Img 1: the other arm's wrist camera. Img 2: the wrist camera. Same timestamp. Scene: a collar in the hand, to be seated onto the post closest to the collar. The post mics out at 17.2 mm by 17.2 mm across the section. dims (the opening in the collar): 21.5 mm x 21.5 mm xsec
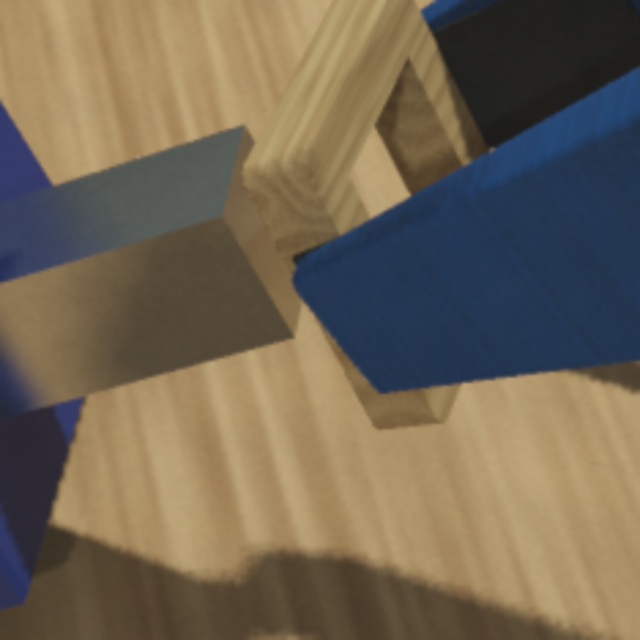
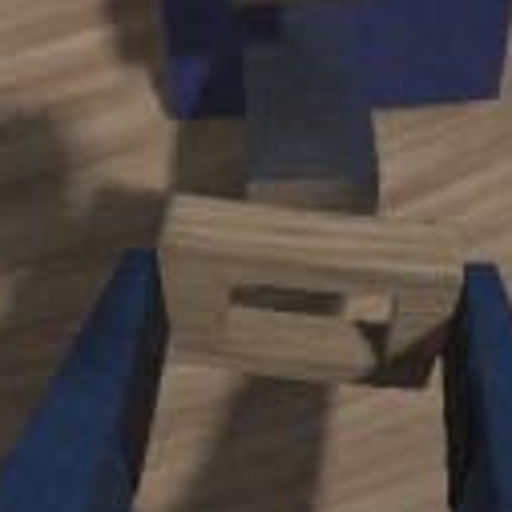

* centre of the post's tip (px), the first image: (269, 229)
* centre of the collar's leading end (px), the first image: (357, 207)
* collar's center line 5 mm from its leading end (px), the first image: (400, 200)
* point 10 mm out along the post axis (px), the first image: (355, 203)
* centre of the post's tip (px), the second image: (313, 215)
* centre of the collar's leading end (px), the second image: (311, 279)
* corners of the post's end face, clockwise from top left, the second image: (246, 183), (380, 175), (374, 244), (251, 251)
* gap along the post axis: 10.3 mm
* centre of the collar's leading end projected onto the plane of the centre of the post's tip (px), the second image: (307, 216)
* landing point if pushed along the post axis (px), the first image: (268, 233)

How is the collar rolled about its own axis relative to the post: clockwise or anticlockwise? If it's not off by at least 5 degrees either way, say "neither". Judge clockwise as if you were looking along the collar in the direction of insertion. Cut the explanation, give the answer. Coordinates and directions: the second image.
neither

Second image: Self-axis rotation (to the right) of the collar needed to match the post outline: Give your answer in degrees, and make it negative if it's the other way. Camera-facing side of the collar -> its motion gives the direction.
-2

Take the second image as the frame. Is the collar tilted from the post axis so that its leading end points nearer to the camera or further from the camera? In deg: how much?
1 degree nearer

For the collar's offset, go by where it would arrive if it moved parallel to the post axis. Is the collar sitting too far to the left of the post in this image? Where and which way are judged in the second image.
Yes

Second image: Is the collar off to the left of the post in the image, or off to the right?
It's off to the left.

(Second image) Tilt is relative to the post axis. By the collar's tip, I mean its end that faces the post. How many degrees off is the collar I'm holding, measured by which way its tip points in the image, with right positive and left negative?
11°

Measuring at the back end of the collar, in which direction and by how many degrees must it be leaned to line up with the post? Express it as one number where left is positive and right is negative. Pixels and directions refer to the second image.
-11°

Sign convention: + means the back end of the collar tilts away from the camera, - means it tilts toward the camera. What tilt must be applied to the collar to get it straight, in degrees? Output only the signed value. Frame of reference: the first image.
+8

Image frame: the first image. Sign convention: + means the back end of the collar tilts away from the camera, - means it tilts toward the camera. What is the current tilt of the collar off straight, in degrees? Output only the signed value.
-8

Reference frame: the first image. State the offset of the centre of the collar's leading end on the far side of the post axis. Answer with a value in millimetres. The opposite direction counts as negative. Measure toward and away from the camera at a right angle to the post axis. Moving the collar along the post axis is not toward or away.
-0.7
